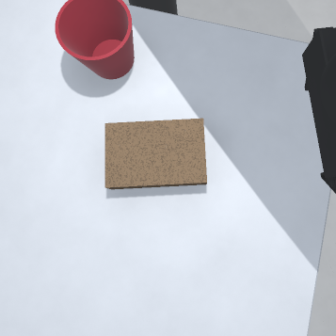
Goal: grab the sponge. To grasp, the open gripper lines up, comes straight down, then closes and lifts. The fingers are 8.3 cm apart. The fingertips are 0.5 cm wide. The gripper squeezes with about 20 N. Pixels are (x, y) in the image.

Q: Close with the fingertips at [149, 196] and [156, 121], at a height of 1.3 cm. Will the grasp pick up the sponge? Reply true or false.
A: true
